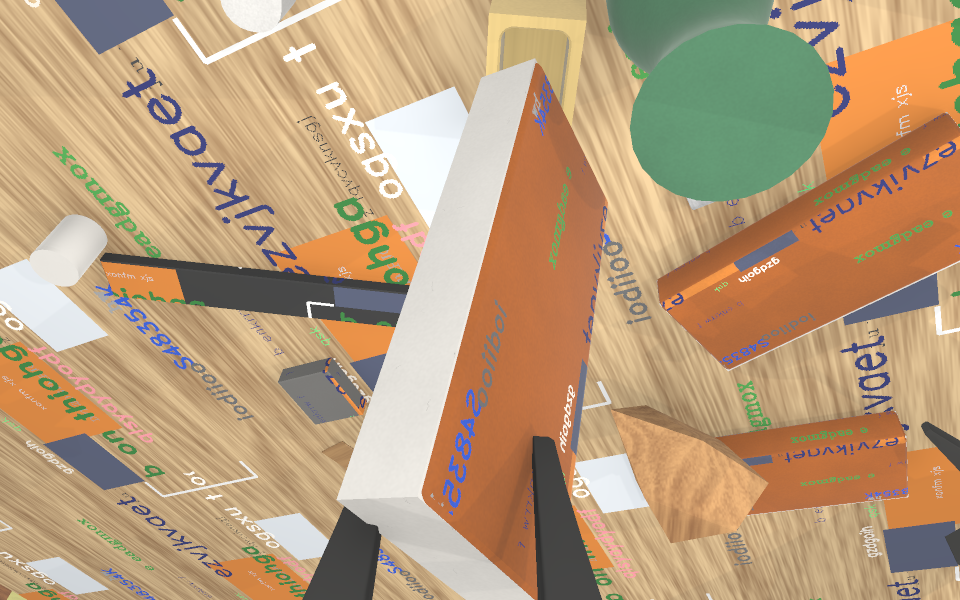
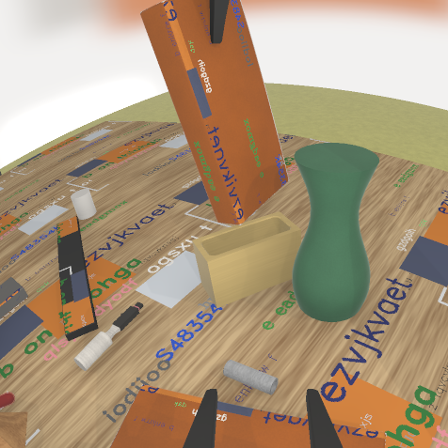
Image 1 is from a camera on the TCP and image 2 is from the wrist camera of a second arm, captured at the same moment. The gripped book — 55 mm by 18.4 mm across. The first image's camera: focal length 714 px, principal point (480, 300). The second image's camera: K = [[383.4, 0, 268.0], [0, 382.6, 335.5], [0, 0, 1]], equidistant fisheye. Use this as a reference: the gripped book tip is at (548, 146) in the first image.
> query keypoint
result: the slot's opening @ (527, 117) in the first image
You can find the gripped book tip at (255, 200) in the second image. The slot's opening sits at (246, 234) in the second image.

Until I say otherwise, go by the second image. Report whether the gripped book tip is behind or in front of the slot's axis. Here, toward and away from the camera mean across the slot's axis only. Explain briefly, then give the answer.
The second image: tip at (255, 200), slot at (246, 234)
The first image: tip at (548, 146), slot at (527, 117)
Let g be the gap along the axis, d the offset away from the second image's camera, and s the offset to the right in the second image
s ≈ 7.7 mm
In the second image it looks 19.9 mm out along the axis: 0.85 g + 0.53 d - 0.01 s = 19.9
In the first image it looks 6.9 mm across the axis (right is positive): -0.92 d + 0.38 s = 6.9
Solving: g = 26.2 mm, d = -4.3 mm
=> In front
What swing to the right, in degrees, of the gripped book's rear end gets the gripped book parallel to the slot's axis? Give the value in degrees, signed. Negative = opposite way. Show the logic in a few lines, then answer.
Tip at (255, 200)
50 mm back along its center line: (231, 124)
If it were straight, that would be at (247, 121)
The difference has a component of 16.4 px to the left
At about 1.86 px/mm, that's 16.4 / 1.86 = 8.8 mm
Its rear end leans asin(8.8 / 50) = 10° that way, so its tip points to the right
=> 10
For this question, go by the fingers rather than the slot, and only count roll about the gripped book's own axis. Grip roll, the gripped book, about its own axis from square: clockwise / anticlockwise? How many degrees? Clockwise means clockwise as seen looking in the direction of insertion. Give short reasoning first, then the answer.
Across its tip, its midline runs from (244, 199) to (266, 201)
Square in the fingers, that would run from (249, 196) to (260, 204)
So it's rolled about 31° anticlockwise
=> 31° anticlockwise
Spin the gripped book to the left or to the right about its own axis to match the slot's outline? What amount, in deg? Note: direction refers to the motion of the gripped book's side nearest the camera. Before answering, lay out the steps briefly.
Across its tip, its midline runs from (244, 199) to (266, 201)
Matched to the slot, that would run from (249, 196) to (261, 204)
So it's rolled about 29° to the right
=> 29° left
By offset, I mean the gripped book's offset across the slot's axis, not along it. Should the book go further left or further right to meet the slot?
left
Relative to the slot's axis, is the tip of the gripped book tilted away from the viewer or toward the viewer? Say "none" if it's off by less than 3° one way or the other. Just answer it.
none
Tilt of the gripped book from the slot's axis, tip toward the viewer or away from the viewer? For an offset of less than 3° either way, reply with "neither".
neither
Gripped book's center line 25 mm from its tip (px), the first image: (536, 203)
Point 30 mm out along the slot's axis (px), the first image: (522, 166)
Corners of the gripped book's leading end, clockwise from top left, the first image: (482, 79), (535, 59), (607, 205), (559, 216)
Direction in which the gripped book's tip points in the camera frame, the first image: [0.20, -0.76, 0.62]
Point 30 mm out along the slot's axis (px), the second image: (241, 193)
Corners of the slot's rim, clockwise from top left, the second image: (199, 241), (277, 215), (292, 228), (211, 256)
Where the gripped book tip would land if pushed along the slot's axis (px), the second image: (258, 236)
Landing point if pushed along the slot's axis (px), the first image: (551, 104)
